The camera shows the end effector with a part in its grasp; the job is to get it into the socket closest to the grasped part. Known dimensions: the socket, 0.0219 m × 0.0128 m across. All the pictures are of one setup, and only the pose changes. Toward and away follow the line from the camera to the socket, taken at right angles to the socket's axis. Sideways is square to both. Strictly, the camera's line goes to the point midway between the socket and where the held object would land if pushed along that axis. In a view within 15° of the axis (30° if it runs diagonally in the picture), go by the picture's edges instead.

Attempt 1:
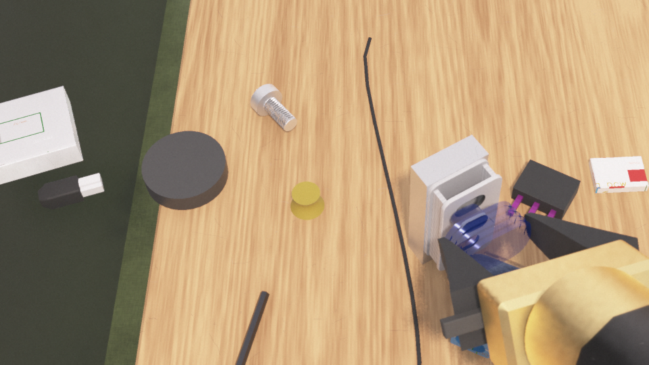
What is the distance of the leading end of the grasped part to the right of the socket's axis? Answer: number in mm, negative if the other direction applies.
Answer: -6
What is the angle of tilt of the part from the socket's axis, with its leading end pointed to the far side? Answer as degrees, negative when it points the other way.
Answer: 6
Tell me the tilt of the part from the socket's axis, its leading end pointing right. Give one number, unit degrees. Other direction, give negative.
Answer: -4
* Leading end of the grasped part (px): [463, 212]
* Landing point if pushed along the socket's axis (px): [461, 210]
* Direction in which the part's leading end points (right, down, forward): [-0.51, -0.60, 0.62]

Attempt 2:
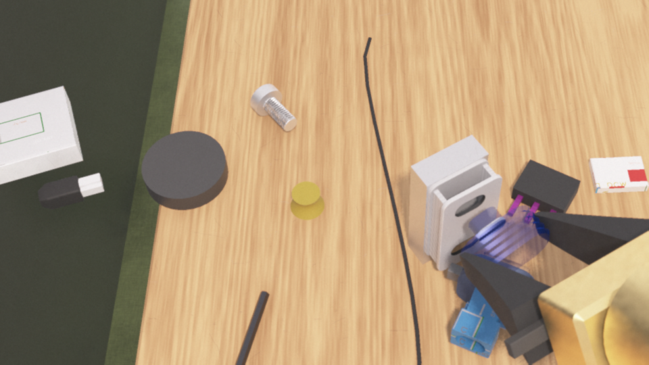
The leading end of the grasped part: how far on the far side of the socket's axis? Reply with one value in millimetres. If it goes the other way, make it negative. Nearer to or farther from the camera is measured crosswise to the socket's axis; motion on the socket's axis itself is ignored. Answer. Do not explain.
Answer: -2
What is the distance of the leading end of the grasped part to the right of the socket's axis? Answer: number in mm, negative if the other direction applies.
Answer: 1
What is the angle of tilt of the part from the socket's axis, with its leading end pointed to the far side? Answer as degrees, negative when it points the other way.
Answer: 0
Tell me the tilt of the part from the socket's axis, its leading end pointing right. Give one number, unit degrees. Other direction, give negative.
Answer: 0
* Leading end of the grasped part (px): [481, 216]
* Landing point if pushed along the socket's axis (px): [470, 203]
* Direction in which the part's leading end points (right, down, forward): [-0.50, -0.69, 0.52]

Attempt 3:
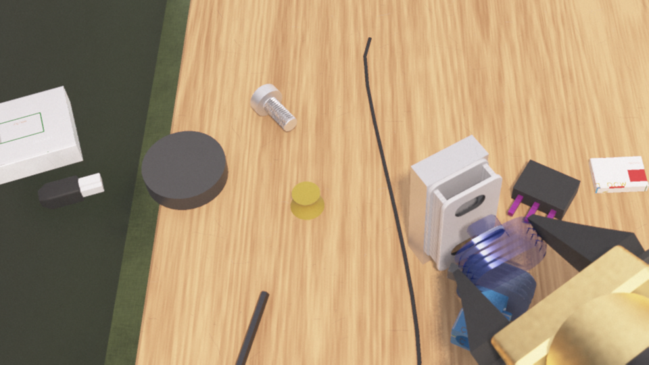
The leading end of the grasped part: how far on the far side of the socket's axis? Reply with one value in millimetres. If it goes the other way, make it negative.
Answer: -5
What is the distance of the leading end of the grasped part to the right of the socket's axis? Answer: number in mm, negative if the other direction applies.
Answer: -2
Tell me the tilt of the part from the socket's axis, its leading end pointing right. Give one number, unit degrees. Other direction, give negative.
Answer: 6
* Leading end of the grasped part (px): [480, 223]
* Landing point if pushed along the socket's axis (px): [465, 205]
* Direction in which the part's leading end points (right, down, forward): [-0.40, -0.73, 0.55]

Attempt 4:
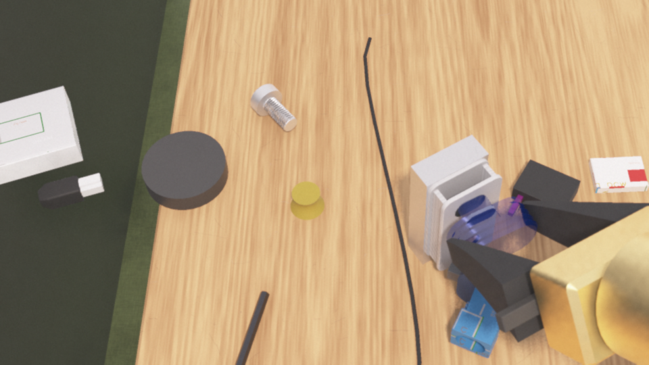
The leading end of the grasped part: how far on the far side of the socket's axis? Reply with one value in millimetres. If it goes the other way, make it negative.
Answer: -3
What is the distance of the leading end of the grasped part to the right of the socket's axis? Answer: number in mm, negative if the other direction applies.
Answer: 2
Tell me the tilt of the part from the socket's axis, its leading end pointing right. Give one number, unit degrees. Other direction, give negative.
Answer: 5
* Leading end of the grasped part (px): [471, 203]
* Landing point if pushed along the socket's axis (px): [470, 202]
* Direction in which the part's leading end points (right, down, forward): [-0.42, -0.72, 0.54]

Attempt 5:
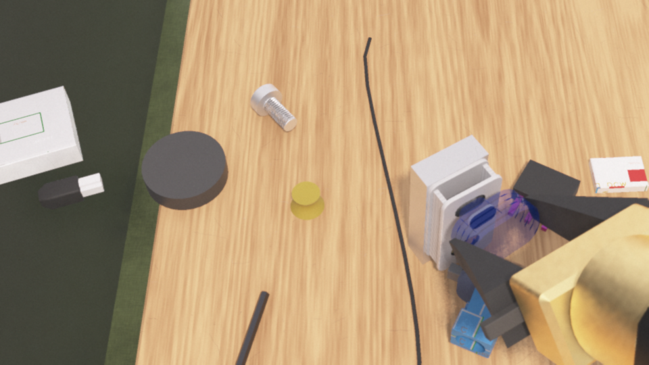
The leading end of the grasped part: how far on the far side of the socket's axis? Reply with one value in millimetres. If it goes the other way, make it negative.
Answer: 0
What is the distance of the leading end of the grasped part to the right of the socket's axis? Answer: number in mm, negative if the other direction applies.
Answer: 0
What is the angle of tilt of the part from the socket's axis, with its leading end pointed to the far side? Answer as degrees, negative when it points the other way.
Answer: 16
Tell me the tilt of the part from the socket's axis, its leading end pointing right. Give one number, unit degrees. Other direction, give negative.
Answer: -8
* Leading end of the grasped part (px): [471, 208]
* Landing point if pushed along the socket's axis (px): [470, 206]
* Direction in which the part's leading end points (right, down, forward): [-0.47, -0.47, 0.74]

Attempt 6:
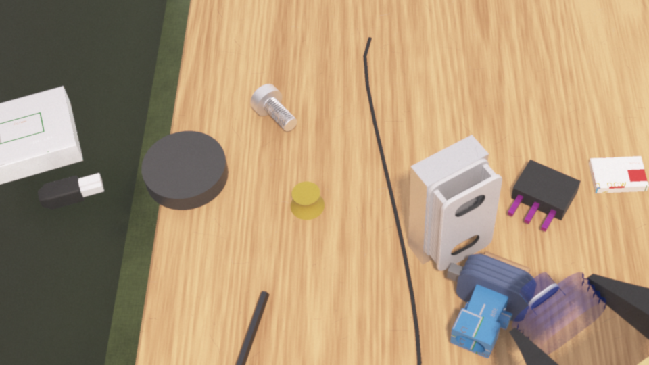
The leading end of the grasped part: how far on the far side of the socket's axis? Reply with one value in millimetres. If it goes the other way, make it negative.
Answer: -2
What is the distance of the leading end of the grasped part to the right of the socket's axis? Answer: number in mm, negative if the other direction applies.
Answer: -1
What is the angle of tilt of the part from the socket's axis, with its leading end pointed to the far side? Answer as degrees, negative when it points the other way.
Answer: 0
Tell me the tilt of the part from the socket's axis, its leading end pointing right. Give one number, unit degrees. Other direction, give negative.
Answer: 0
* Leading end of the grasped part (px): [532, 282]
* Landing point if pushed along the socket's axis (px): [468, 205]
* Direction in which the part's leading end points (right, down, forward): [-0.50, -0.69, 0.52]

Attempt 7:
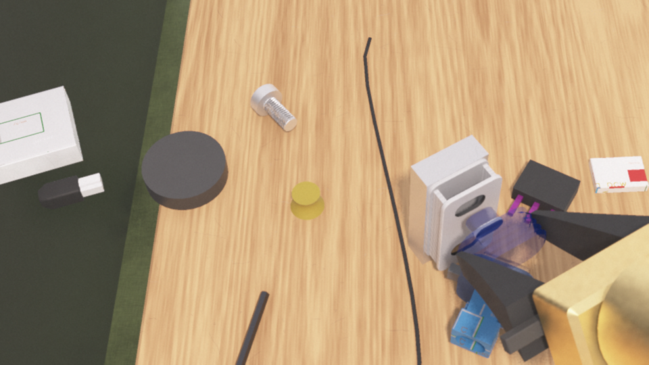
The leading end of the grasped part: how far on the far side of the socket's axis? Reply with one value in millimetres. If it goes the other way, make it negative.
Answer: 0
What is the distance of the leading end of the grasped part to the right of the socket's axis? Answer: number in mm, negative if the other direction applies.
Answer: 0
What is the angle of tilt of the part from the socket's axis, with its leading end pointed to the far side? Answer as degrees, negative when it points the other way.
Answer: 0
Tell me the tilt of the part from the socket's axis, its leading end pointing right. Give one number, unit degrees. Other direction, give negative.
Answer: 0
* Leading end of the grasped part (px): [478, 215]
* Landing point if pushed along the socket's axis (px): [470, 205]
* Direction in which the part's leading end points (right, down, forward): [-0.50, -0.69, 0.52]

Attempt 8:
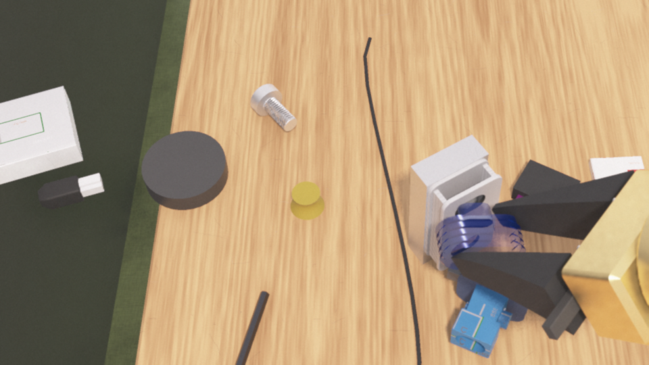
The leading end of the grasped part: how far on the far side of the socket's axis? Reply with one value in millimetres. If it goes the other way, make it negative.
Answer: -6
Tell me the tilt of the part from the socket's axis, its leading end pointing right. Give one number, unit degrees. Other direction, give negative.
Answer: 25
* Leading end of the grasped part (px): [473, 207]
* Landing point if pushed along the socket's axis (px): [468, 201]
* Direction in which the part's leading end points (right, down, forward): [-0.07, -0.83, 0.55]
